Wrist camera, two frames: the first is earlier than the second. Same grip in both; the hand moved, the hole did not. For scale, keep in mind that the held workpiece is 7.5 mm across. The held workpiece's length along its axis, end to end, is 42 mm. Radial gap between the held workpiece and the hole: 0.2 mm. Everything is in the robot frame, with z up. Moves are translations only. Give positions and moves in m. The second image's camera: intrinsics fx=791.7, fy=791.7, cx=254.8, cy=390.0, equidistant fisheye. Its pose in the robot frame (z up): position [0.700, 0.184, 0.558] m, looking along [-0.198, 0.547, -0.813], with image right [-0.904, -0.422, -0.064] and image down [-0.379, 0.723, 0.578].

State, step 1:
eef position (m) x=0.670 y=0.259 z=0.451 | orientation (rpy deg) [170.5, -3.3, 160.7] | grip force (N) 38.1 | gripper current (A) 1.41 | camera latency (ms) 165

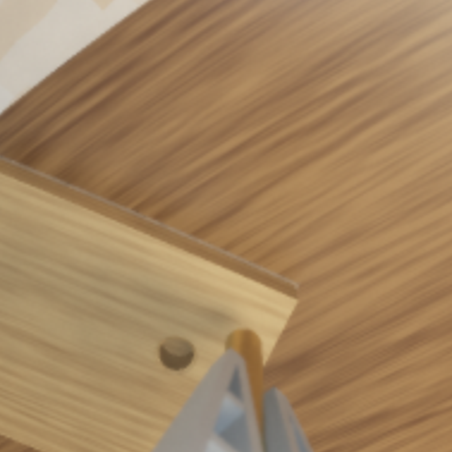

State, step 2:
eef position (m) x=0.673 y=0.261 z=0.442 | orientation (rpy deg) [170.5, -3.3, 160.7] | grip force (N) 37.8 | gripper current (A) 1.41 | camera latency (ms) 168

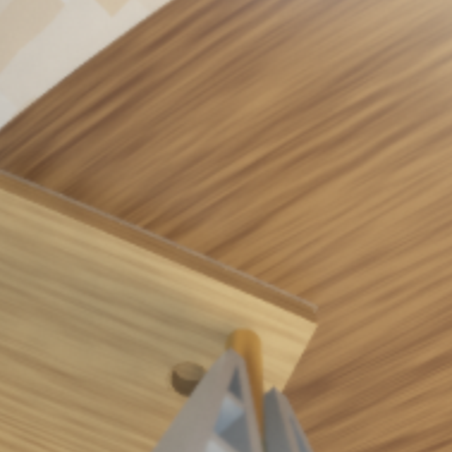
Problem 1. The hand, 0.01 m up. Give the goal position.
x=0.673 y=0.261 z=0.452
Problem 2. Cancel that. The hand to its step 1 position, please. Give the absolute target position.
x=0.670 y=0.259 z=0.451
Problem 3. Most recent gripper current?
1.41 A
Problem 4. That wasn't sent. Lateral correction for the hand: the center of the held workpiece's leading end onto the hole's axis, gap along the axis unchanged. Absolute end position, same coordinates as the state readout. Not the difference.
x=0.679 y=0.275 z=0.444
